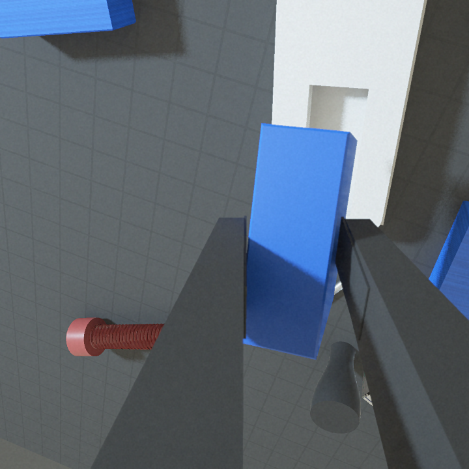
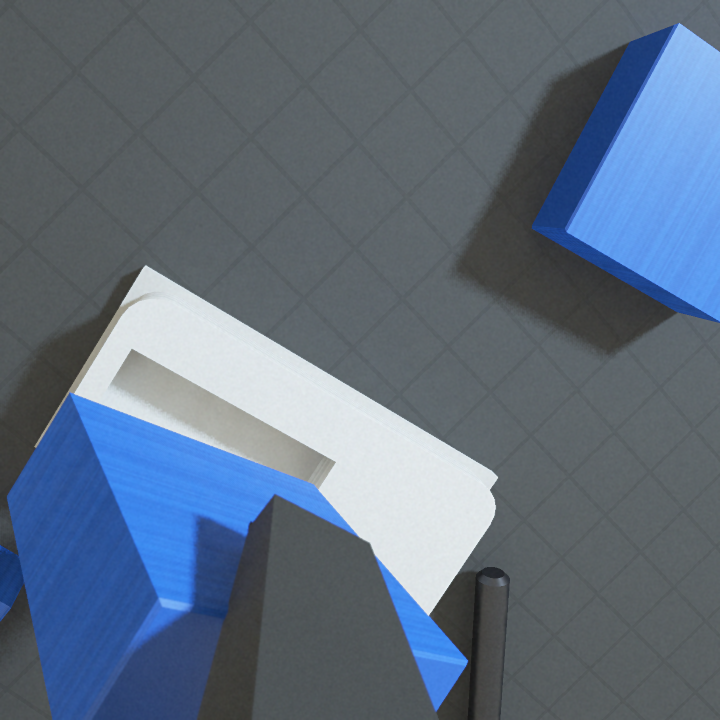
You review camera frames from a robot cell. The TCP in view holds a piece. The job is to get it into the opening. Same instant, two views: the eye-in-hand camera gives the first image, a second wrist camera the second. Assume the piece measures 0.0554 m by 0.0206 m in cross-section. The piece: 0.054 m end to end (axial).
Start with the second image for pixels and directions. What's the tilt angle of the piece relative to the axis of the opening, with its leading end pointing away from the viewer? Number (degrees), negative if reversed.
-9
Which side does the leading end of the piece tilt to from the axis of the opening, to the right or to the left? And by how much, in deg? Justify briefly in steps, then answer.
Leading end at (178, 488)
20 mm back along its center line: (213, 549)
If it were straight, that would be at (170, 536)
The difference has a component of 43.9 px to the right
At about 6.18 px/mm, that's 43.9 / 6.18 = 7.1 mm
Its rear end leans asin(7.1 / 20) = 21° that way, so its leading end points to the left
So: 21° left
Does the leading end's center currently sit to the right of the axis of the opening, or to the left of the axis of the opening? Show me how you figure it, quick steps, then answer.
Leading end at (178, 488), opening at (214, 445)
Gap along the axis ≈ 36.2 mm
Pushed straight in, it lands at (187, 428)
Its miss has a component of 28.9 px to the left
Scale that way ≈ 4.25 px/mm
Offset = 28.9 / 4.25 = 6.8 mm
So: Left
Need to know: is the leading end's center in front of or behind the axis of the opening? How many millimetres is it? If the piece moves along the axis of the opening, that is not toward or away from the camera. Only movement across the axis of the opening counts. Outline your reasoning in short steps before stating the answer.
The second image: leading end at (178, 488), opening at (214, 445)
The first image: leading end at (315, 217), opening at (330, 157)
Let g be the gap along the axis, d the offset away from the second image's camera, and s the offset to the right in the second image
s ≈ -6.8 mm
In the second image it looks 8.1 mm out along the axis: 0.33 g + 0.94 d + 0.05 s = 8.1
In the first image it looks 21.3 mm out along the axis: 0.39 g - 0.52 d - 0.76 s = 21.3
Solving: g = 36.3 mm, d = -3.8 mm
So: 3.8 mm in front
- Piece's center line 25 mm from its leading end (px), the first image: (305, 227)
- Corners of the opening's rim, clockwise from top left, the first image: (309, 84), (368, 88), (349, 220), (298, 213)
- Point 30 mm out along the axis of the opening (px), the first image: (321, 189)
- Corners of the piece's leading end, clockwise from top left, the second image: (70, 394), (308, 484), (261, 560), (11, 492)
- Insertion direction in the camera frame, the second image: [-0.19, -0.21, 0.96]
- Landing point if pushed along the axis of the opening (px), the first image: (327, 174)
